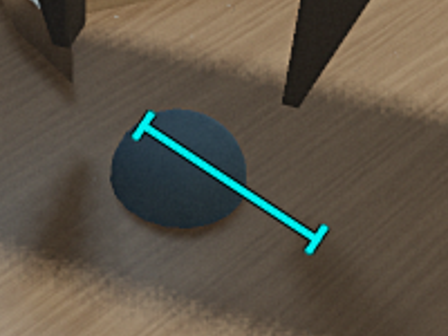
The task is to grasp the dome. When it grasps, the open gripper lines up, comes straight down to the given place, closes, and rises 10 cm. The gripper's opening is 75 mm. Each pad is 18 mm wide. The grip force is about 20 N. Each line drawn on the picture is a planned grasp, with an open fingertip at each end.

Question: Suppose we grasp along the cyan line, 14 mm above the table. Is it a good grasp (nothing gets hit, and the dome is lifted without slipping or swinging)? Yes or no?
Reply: No
